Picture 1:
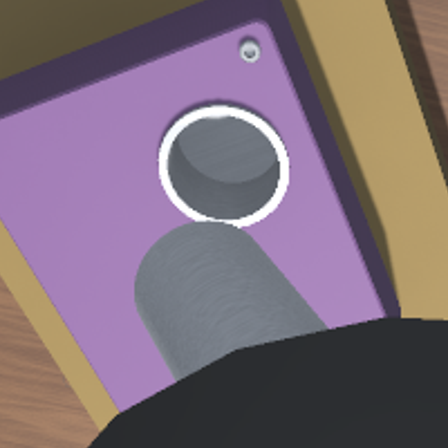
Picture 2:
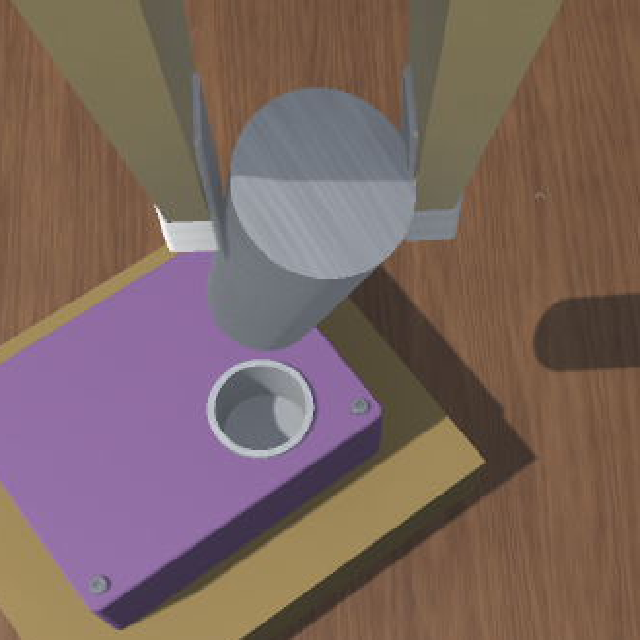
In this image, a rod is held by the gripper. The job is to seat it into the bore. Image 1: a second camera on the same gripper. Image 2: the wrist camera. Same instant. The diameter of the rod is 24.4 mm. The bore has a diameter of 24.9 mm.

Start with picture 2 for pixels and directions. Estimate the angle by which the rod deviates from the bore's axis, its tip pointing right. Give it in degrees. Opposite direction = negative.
-6
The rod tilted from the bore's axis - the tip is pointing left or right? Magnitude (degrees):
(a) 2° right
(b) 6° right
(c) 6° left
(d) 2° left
c
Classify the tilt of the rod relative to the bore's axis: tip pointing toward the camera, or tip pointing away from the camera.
Away
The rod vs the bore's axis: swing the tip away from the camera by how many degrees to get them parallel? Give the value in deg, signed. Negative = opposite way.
-22
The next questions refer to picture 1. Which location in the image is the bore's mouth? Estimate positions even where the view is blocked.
[223, 169]
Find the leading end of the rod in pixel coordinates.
[202, 286]
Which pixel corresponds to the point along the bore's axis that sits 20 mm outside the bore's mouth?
[216, 212]
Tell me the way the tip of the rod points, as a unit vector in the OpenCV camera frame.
[-0.38, -0.52, 0.76]
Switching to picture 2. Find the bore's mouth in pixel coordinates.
[260, 407]
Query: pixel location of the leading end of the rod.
[265, 293]
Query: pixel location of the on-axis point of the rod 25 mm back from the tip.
[277, 270]
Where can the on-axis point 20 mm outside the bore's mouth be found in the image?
[253, 375]
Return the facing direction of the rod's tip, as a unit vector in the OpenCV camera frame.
[-0.22, -0.06, 0.97]
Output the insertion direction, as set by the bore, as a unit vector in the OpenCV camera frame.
[-0.04, 0.29, 0.96]
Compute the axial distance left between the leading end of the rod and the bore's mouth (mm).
59.5
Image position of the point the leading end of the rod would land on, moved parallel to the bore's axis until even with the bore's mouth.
[283, 405]
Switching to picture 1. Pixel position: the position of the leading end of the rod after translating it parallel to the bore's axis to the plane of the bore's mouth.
[227, 143]
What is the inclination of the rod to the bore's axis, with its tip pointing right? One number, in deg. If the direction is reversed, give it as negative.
-20
